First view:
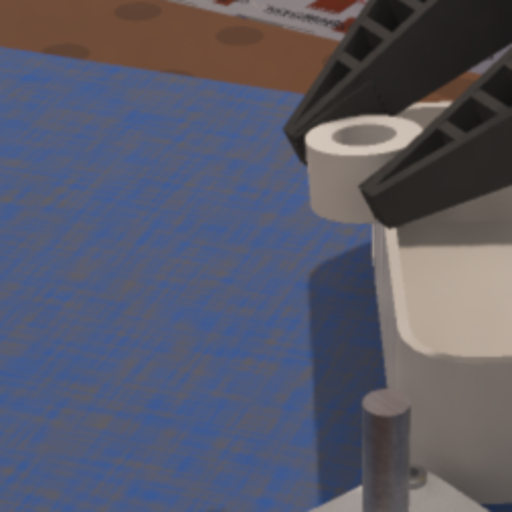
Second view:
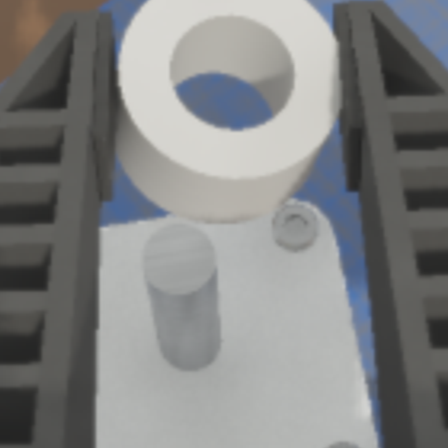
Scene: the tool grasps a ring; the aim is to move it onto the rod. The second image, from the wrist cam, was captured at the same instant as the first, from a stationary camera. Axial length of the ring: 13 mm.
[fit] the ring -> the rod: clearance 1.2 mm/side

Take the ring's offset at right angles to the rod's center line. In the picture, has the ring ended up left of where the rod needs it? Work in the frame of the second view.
No
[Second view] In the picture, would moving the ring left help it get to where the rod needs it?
Yes
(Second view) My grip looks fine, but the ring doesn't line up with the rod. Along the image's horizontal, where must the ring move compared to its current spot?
To the left of it.
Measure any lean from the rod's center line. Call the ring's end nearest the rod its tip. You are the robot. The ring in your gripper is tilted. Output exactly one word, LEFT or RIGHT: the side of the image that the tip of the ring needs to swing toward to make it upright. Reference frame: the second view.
RIGHT
